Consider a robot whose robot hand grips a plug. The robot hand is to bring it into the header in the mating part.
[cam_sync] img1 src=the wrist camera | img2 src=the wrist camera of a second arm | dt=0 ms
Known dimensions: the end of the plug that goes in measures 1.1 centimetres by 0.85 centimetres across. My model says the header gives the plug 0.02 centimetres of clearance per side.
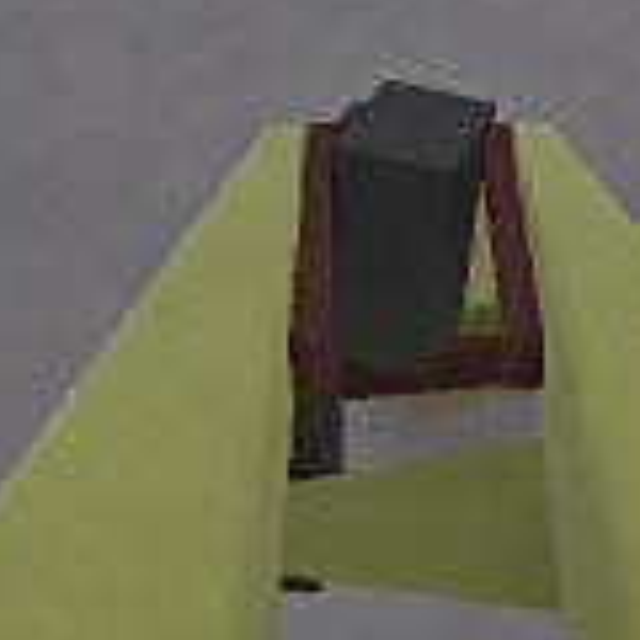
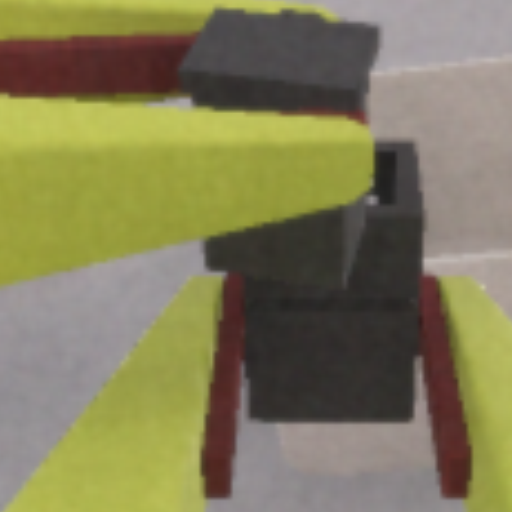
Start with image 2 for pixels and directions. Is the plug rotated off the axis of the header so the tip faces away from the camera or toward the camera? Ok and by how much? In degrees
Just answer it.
Away, 5 degrees
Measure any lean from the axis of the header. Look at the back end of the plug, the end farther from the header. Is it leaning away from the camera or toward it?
Toward it
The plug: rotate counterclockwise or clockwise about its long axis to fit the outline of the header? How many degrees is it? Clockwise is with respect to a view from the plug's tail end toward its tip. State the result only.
Counterclockwise, 13 degrees
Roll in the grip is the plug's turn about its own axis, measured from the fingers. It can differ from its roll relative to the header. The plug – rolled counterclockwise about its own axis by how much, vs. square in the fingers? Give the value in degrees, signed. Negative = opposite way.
-18
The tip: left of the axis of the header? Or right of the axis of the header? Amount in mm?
Left, 4 mm
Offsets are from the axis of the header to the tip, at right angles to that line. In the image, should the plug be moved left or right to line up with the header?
Right
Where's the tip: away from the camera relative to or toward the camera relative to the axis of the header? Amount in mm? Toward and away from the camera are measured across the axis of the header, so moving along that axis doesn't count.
Toward, 12 mm
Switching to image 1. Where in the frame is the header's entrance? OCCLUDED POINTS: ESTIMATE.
(251, 306)
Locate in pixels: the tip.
(394, 332)
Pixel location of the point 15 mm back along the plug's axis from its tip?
(412, 164)
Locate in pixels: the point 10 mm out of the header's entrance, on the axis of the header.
(246, 198)
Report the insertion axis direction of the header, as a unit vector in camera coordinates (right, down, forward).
[0.01, 0.92, 0.39]
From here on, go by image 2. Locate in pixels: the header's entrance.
(332, 176)
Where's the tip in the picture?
(287, 248)
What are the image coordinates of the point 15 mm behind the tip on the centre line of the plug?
(283, 88)
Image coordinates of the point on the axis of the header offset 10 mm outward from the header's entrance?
(332, 74)
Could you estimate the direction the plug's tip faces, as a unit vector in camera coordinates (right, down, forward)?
[0.01, 0.79, 0.61]
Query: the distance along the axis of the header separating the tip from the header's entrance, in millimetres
1 mm
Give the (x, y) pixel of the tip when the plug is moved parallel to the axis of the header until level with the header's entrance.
(287, 254)
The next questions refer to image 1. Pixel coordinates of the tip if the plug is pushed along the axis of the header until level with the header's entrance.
(394, 338)
